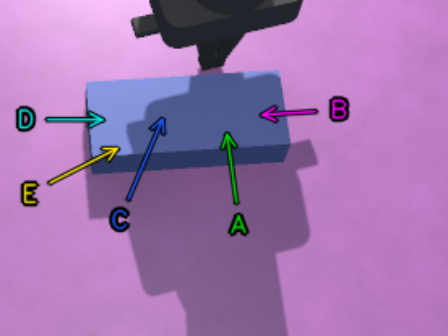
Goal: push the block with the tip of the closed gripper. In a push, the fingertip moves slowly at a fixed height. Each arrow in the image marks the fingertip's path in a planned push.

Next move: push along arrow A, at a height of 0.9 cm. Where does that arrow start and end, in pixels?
From (236, 202) to (227, 134)

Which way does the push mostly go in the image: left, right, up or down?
up

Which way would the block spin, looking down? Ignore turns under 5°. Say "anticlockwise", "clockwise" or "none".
anticlockwise
